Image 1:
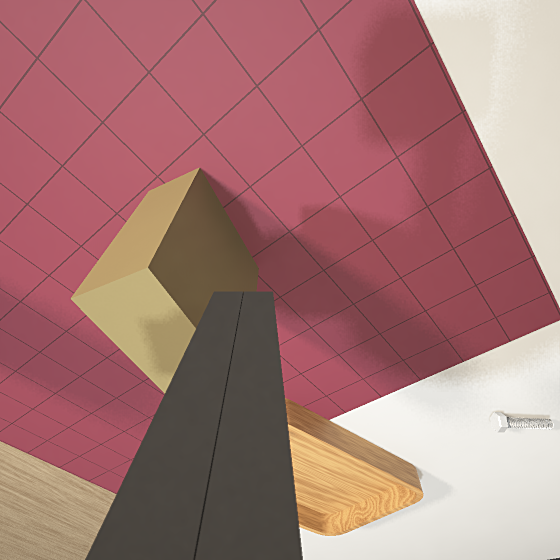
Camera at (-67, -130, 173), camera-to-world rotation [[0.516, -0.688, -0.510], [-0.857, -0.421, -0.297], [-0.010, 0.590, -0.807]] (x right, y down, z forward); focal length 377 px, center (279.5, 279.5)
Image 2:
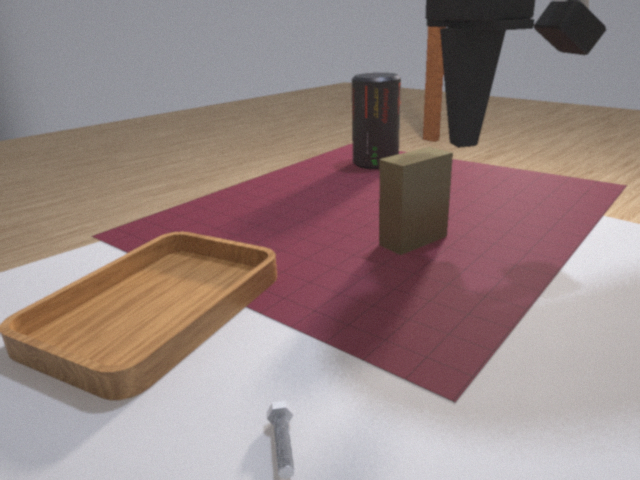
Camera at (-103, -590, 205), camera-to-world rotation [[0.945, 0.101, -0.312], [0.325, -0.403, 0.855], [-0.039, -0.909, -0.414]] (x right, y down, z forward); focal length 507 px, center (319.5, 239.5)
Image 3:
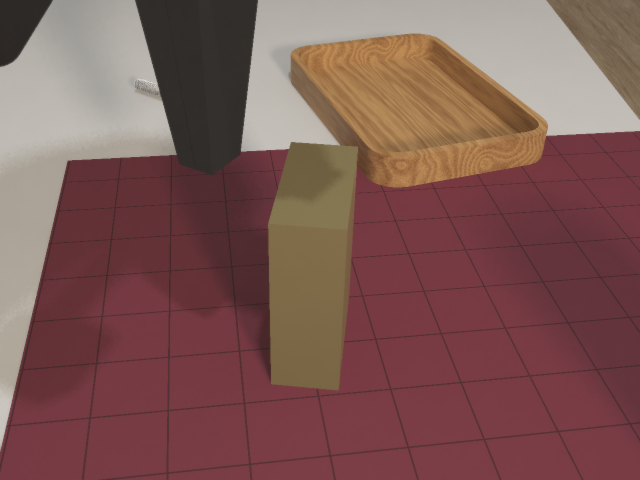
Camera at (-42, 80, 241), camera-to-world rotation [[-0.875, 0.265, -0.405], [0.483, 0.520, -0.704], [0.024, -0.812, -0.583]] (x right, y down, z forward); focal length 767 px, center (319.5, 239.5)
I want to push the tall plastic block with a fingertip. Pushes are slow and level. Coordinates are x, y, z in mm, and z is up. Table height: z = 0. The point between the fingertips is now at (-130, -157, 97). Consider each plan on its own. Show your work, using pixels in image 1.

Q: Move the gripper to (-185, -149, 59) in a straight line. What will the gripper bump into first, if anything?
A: Path of the gripper's tip: (245, 314) to (176, 331)
Height above the table: 97 mm to 59 mm
After 25 mm, a finger hits the tall plastic block at (195, 326).
Answer: The tall plastic block

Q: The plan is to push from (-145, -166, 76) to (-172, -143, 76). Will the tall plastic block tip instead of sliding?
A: Center of mass: (191, 279)
Path: (255, 312) to (163, 335)
The push is 76 mm up, and the edge of the base is 15 mm past the center of mass.
Tipping takes table friction over about 0.2, and most tables have more.
Answer: Yes

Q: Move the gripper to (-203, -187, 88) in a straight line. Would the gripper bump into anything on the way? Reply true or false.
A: Path of the gripper's tip: (245, 314) to (228, 443)
Height above the table: 97 mm to 88 mm
Nothing is in the way.
Answer: false

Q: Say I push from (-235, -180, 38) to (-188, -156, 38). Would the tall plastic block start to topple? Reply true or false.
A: Center of mass: (191, 279)
Path: (202, 382) to (197, 310)
The push is 38 mm up, and the edge of the base is 34 mm past the center of mass.
Tipping takes table friction over about 0.9, and most tables have less.
Answer: false
